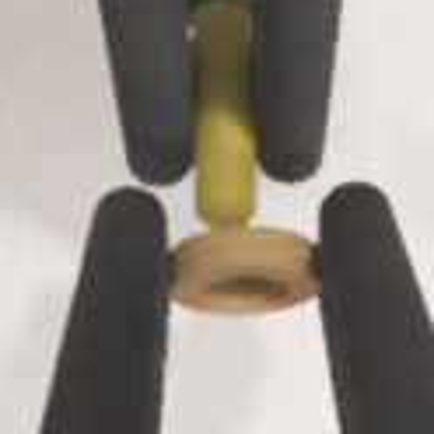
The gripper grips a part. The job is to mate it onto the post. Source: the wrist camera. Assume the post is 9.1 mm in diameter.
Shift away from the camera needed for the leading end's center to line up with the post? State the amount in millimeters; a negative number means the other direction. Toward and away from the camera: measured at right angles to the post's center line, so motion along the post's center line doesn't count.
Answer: +1.9
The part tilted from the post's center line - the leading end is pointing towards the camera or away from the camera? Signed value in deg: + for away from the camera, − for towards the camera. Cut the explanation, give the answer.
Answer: +2
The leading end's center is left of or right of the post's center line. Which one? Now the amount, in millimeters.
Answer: 2.3 mm right
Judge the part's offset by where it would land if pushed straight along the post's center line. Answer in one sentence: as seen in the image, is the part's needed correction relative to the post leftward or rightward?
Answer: Its needed correction is leftward.
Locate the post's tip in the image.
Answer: [226, 222]
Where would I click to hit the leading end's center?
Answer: [243, 252]
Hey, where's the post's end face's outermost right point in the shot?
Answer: [248, 221]
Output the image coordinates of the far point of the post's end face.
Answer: [226, 229]
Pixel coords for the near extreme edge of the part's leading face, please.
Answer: [243, 224]
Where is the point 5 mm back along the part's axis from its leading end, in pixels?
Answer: [244, 286]
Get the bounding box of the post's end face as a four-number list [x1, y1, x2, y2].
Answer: [204, 214, 247, 229]
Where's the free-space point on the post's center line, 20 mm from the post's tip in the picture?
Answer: [229, 359]
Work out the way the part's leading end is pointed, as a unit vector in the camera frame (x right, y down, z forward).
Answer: [-0.02, -0.88, 0.47]
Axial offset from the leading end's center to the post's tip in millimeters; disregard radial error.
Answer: 5.3 mm
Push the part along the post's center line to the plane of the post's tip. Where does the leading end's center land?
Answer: [242, 217]
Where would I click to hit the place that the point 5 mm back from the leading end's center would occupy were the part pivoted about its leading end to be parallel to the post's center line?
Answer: [244, 287]
